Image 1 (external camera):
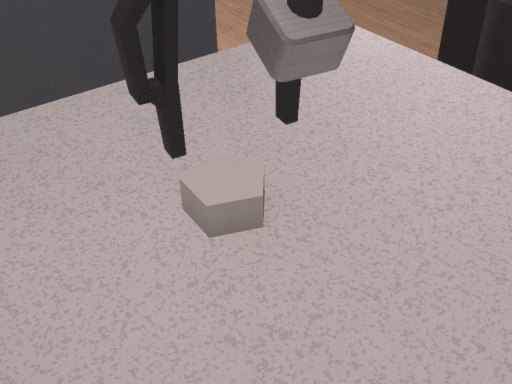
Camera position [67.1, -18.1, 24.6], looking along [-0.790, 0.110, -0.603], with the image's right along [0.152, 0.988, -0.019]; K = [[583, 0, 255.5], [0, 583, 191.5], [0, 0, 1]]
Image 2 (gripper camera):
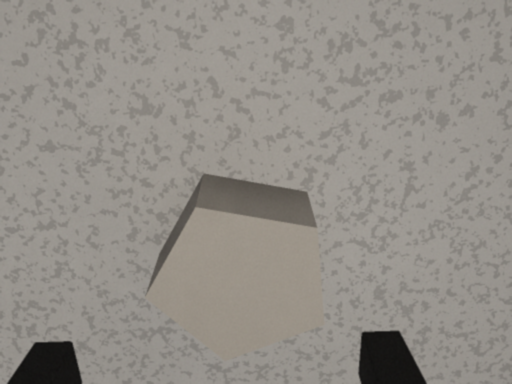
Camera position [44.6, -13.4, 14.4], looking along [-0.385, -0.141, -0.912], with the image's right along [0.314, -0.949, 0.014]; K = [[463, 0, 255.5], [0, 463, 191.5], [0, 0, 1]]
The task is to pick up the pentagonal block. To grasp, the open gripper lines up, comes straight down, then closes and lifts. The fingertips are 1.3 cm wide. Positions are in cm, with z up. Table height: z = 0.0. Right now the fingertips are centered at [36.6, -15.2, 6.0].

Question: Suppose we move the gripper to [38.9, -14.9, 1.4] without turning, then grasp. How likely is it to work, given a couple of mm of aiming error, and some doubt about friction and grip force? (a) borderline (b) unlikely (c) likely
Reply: a
